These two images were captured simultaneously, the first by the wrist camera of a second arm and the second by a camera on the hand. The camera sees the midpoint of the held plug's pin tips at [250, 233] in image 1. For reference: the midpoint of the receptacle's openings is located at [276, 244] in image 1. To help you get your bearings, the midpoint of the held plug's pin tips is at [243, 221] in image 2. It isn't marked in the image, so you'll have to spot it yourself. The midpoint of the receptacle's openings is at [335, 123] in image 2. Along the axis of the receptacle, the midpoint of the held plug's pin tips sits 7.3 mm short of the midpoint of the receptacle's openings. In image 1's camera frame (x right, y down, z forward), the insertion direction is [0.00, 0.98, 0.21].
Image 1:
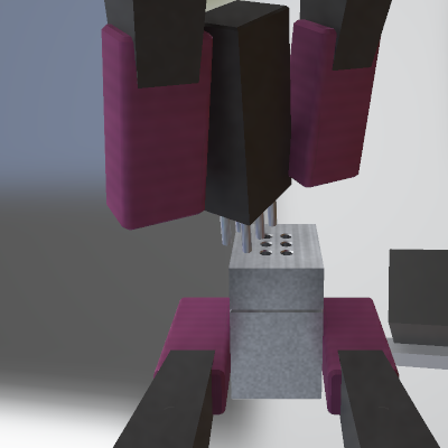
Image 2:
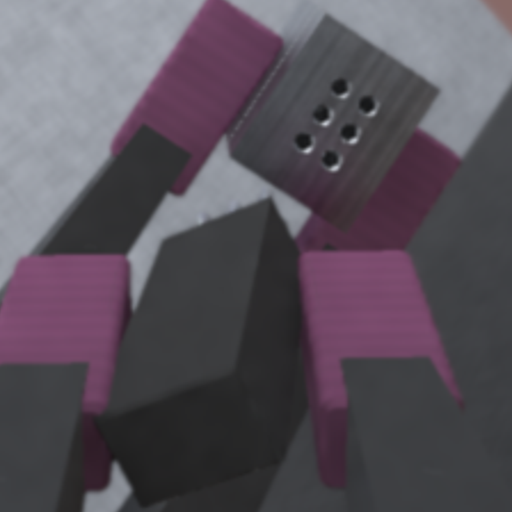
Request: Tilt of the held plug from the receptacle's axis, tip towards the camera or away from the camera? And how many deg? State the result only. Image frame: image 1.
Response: Away, 15°

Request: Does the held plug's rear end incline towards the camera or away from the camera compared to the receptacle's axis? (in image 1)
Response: Towards

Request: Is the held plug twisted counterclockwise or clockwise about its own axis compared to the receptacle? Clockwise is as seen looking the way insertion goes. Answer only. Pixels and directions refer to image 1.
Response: Clockwise

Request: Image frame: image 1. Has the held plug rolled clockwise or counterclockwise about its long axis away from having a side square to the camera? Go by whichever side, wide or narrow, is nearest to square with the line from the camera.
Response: Clockwise

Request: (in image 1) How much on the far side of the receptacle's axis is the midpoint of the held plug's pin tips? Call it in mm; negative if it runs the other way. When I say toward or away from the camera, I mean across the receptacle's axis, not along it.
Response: -12.4

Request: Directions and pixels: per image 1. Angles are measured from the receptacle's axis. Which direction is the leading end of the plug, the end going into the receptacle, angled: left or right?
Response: right

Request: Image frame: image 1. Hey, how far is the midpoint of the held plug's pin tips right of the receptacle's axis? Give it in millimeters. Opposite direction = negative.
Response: -4.2

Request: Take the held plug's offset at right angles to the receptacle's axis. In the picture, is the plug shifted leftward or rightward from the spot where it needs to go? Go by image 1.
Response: It's shifted leftward.

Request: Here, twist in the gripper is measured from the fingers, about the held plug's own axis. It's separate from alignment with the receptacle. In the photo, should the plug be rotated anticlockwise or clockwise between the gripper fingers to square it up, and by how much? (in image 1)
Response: It should be rotated 26° clockwise between the fingers.
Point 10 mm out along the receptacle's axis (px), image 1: [276, 189]
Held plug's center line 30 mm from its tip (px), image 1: [238, 36]
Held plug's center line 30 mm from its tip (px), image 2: [193, 414]
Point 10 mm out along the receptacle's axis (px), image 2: [349, 143]
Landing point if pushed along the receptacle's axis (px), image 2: [240, 201]
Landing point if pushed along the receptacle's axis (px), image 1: [250, 278]
